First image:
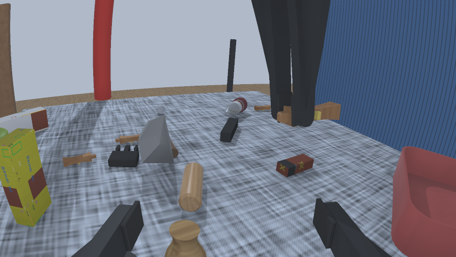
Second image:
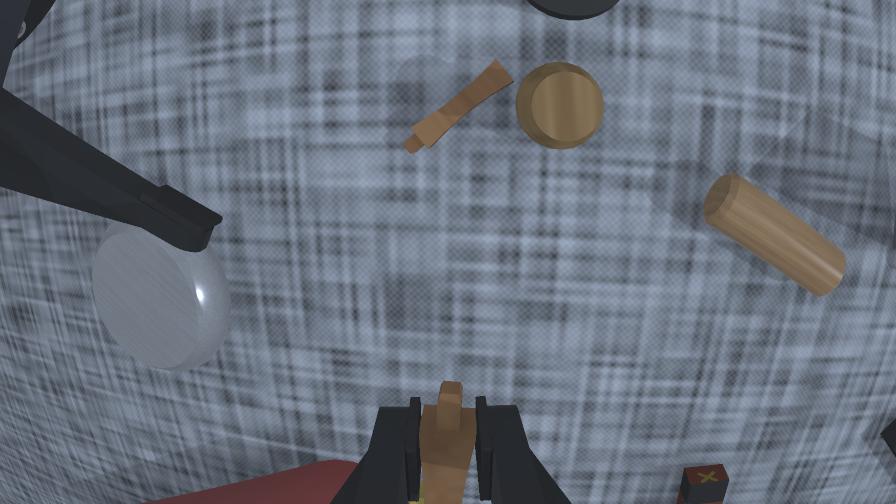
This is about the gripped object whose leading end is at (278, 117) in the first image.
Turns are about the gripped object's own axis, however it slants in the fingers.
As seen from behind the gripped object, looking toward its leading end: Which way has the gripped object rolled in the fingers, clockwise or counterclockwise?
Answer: Counterclockwise
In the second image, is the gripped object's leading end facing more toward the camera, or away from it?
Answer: Toward
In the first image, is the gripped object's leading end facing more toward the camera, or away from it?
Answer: Toward
